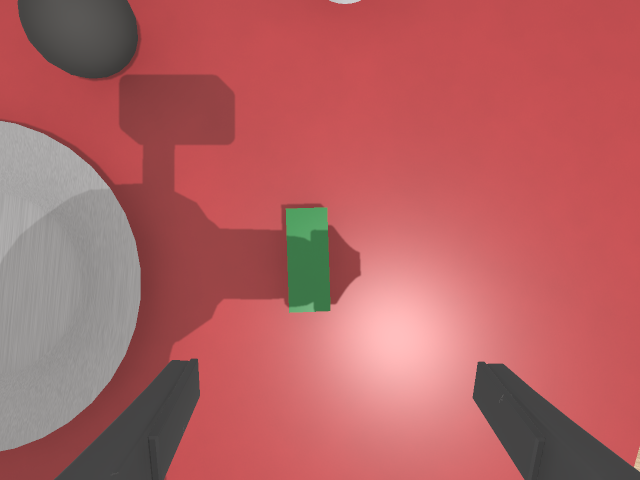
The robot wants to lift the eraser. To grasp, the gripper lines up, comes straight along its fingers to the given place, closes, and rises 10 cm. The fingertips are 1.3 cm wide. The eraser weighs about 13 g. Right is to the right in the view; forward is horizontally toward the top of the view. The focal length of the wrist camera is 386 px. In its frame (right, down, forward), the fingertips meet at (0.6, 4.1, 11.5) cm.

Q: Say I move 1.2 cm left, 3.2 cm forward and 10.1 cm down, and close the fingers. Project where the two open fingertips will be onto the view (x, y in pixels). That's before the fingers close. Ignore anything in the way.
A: (228, 258) and (375, 260)

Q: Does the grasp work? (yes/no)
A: yes
